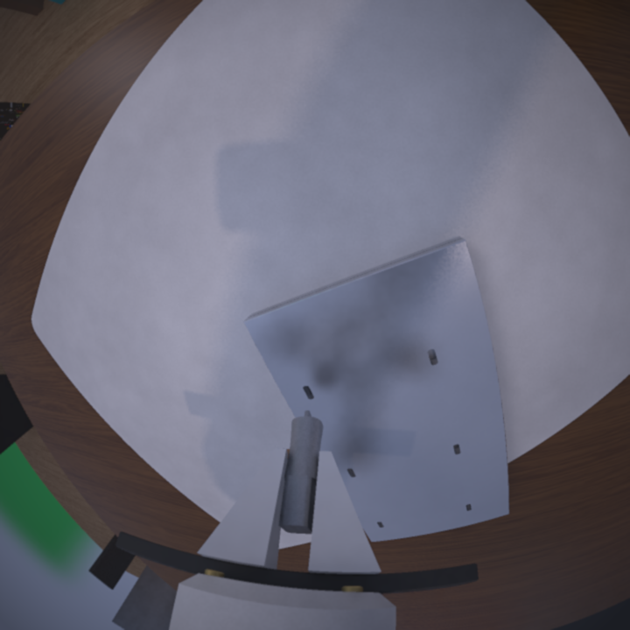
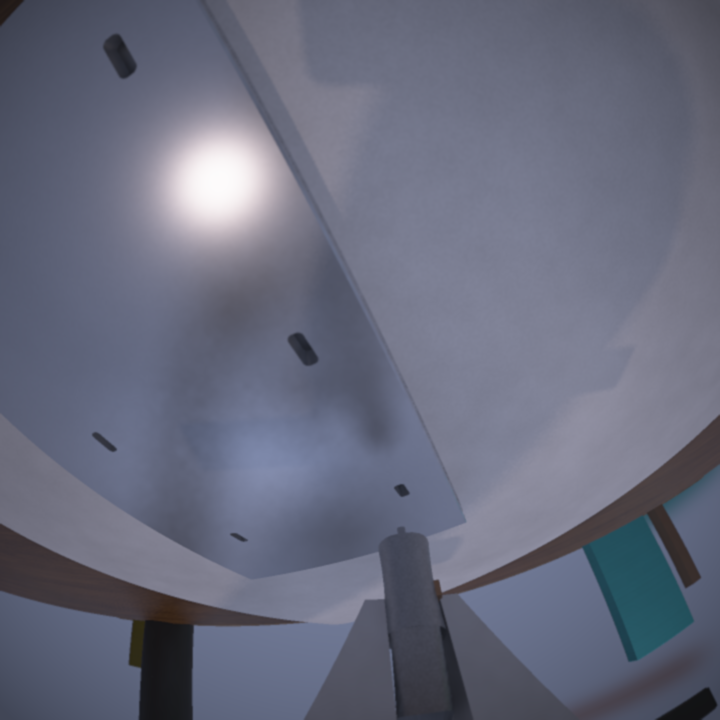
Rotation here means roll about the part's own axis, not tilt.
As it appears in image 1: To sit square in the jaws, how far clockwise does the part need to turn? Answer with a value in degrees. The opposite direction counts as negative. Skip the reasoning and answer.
+10

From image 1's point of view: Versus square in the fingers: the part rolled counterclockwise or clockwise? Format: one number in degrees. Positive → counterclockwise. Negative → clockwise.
+10

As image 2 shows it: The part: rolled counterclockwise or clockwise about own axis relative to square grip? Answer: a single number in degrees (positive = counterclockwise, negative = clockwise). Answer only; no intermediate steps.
+10
